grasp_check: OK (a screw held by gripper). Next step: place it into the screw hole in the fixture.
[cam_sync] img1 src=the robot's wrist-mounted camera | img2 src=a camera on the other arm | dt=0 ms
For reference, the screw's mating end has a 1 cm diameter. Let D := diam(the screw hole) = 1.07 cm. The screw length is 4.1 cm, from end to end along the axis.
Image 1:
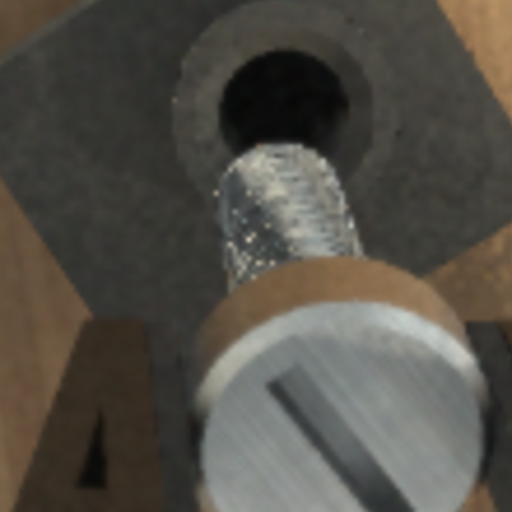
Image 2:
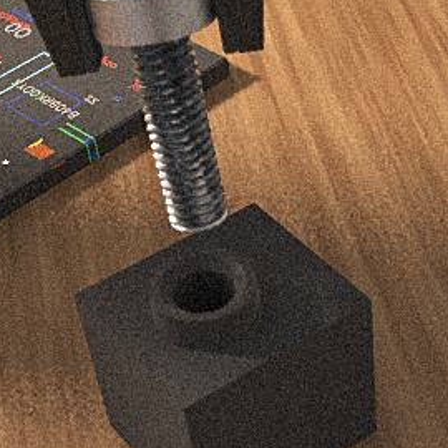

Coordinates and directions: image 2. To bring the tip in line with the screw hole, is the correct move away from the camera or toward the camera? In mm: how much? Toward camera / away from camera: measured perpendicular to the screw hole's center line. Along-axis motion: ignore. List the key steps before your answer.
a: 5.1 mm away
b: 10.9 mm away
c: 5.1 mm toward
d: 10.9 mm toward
Tip at [199, 219], screw hole at [202, 283]
Gap along the axis ≈ 9.4 mm
Pushed straight in, it lands at [206, 261]
Its miss has a component of 20.1 px away from the camera
Scale that way ≈ 3.93 px/mm
Offset = 20.1 / 3.93 = 5.1 mm
So: c
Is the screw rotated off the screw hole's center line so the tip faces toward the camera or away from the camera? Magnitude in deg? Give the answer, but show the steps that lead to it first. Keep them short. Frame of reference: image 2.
If it were straight, the screw would be seen about 51° from end-on
It's seen about 64° from end-on
Its back end leans 64 - 51 = 13° away from the camera, so its tip points toward the camera
So: toward, 13 degrees
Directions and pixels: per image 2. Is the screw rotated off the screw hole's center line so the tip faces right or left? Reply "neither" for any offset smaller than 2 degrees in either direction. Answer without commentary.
right
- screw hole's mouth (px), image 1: [284, 117]
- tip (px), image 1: [277, 199]
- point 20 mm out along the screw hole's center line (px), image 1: [293, 151]
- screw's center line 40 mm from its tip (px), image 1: [340, 442]
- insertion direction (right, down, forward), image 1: [0.07, -0.26, 0.96]
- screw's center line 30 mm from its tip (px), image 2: [160, 43]
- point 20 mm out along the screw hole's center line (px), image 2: [186, 188]
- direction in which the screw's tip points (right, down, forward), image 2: [0.11, 0.81, 0.58]
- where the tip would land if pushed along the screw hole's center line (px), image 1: [273, 181]
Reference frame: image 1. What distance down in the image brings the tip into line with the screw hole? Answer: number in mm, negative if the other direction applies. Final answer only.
-5.2
